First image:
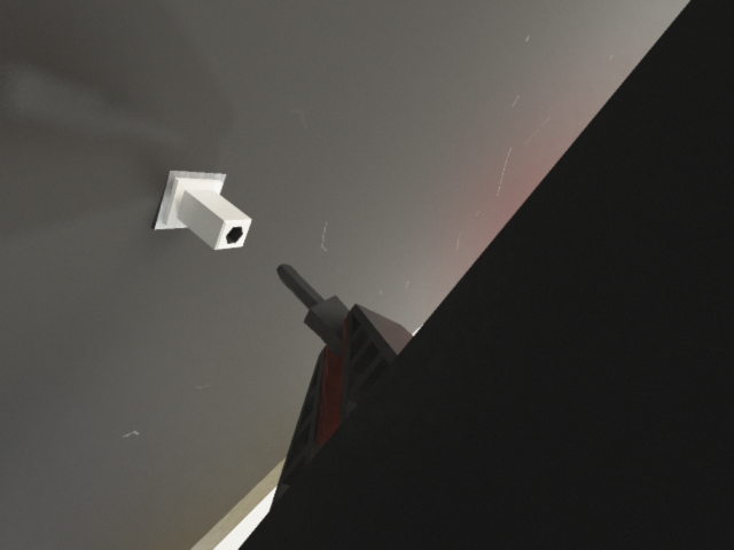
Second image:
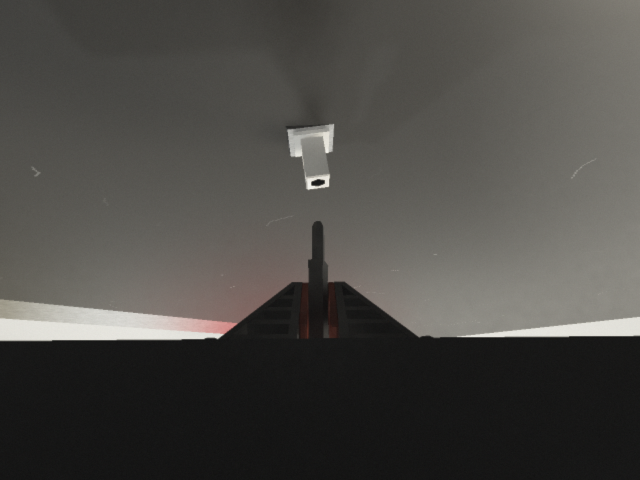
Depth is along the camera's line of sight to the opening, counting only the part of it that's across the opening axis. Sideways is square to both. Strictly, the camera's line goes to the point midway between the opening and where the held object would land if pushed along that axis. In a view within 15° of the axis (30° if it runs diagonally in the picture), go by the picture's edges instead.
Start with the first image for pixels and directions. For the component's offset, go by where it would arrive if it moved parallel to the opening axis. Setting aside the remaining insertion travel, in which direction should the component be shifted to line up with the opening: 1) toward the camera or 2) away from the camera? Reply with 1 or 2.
1
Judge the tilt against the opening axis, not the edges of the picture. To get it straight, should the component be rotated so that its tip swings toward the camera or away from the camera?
Away from the camera
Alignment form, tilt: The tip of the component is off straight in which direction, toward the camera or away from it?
The tip is off straight by 4° toward the camera.
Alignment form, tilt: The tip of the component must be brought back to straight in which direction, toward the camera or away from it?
The tip must be brought back 4° away from the camera.
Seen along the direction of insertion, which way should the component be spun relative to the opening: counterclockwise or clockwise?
It should be spun clockwise.
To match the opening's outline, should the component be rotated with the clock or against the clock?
with
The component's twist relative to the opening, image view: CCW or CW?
CCW
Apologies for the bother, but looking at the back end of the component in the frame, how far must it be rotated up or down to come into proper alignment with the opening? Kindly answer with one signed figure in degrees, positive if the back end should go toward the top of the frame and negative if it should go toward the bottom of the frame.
+7°
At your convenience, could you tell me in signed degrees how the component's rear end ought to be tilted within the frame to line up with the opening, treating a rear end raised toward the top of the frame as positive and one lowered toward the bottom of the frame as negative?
+7°
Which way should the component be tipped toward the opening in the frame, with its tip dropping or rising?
dropping
